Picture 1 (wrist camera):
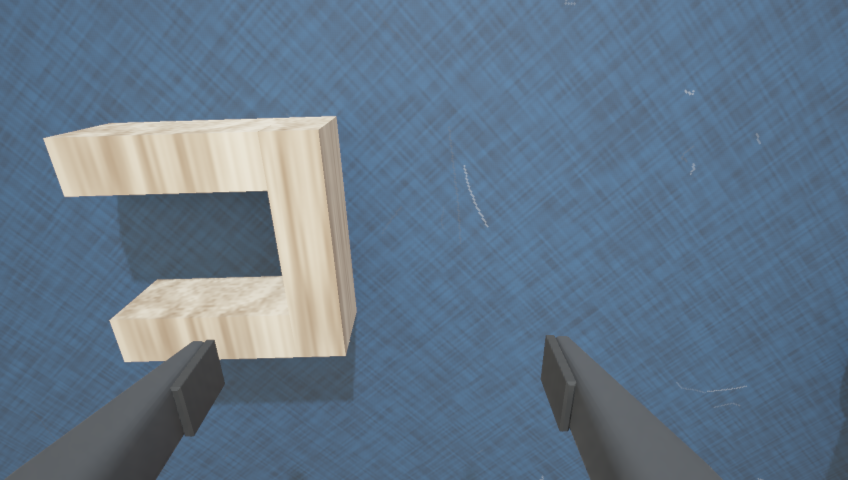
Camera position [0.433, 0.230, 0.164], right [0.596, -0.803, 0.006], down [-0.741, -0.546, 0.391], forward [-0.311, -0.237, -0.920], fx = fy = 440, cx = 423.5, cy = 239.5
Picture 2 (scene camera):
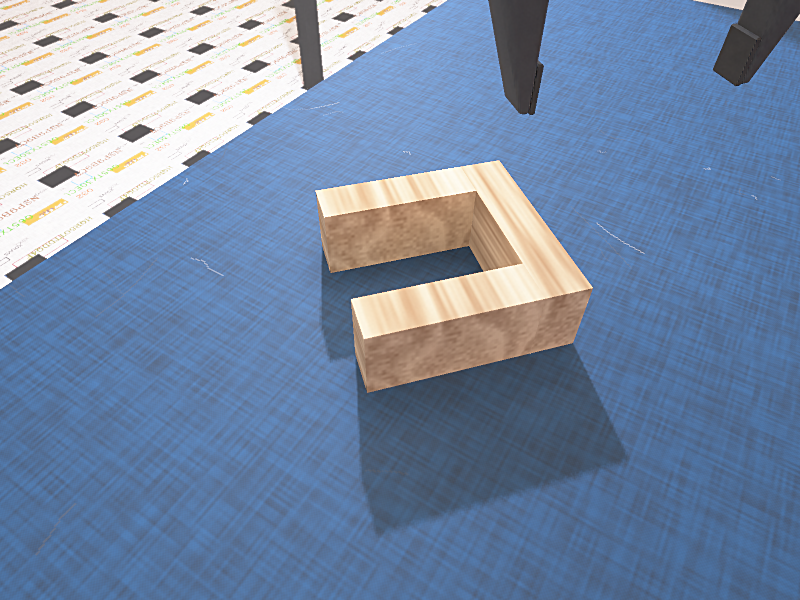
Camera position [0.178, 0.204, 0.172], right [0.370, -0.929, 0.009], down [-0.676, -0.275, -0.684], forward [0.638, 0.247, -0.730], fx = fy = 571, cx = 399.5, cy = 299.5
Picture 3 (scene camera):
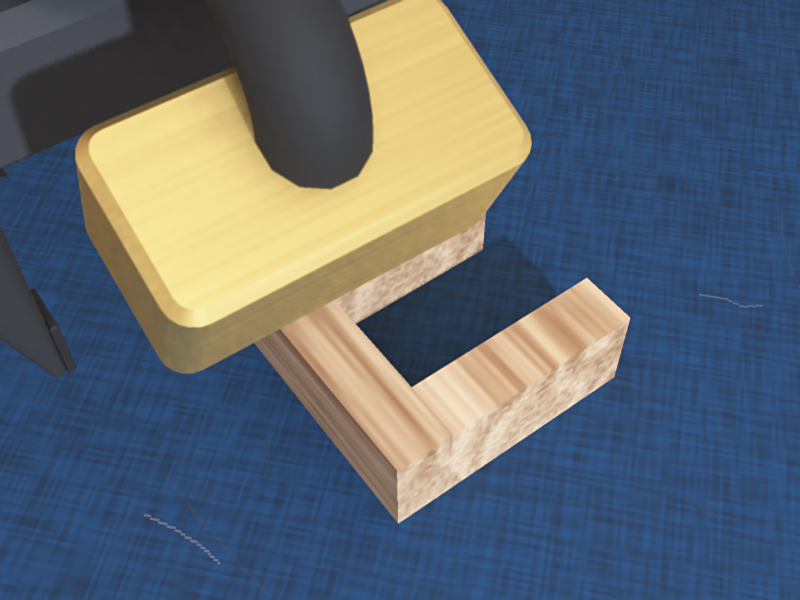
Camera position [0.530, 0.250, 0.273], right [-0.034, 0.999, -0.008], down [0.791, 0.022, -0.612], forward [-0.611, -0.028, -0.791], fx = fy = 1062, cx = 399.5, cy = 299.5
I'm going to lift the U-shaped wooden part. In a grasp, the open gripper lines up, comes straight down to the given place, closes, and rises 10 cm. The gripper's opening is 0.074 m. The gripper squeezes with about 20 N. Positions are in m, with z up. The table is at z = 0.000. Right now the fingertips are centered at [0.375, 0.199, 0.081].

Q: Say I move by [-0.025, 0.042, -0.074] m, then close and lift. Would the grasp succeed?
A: Yes

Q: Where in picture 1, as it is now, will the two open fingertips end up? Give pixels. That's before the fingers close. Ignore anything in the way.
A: [170, 224] and [366, 222]

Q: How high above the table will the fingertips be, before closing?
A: 0.008 m
